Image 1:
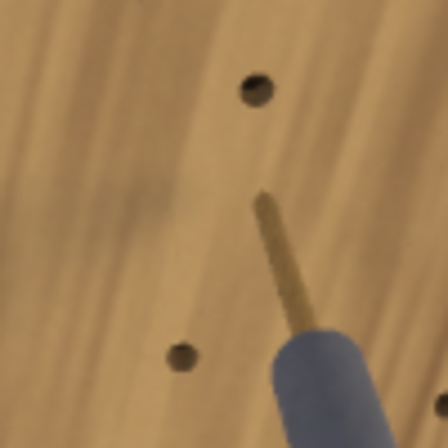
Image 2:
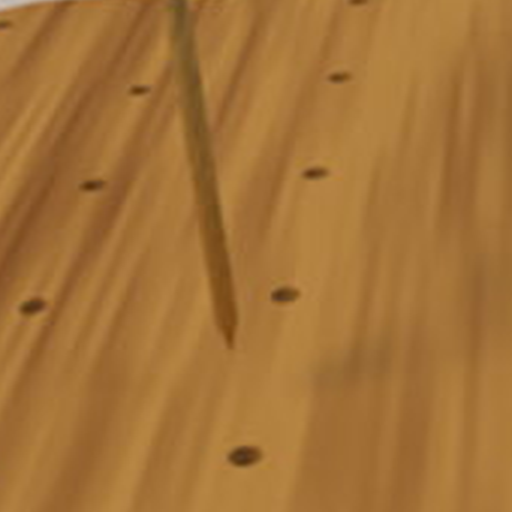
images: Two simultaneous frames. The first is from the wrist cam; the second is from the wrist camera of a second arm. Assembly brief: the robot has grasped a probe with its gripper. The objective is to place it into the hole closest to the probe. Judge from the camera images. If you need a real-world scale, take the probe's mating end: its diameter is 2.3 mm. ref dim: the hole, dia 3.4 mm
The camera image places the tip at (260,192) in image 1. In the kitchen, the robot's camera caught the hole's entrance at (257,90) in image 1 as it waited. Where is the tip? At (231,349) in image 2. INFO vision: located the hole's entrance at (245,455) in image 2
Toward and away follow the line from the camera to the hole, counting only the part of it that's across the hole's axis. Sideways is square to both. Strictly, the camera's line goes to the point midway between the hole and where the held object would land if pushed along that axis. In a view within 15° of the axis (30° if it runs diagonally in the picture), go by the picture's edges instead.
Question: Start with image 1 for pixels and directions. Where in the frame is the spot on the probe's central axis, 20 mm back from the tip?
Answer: (287,274)
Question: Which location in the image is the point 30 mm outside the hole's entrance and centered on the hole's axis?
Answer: (307,201)
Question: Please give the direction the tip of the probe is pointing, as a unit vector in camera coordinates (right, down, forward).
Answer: [0.03, -0.49, 0.87]
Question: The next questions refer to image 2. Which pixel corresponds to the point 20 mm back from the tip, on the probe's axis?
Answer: (200,160)
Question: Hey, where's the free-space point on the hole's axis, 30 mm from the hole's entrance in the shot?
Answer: (188,171)
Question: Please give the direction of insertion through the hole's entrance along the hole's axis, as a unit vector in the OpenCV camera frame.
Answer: [0.10, 0.80, 0.59]
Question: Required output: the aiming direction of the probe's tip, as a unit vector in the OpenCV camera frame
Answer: [0.07, 0.81, 0.59]
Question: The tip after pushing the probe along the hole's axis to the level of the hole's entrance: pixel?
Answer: (242,410)
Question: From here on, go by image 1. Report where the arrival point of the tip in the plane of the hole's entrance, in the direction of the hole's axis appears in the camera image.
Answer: (250,166)
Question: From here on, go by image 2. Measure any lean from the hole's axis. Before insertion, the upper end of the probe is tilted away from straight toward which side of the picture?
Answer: Right
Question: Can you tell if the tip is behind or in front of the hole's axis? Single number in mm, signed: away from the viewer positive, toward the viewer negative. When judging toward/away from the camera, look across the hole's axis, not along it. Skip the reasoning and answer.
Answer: +7.6
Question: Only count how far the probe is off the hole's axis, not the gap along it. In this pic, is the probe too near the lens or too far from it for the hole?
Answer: Too far
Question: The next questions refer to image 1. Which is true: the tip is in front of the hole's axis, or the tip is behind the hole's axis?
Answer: behind
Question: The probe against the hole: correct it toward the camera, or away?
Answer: toward the camera
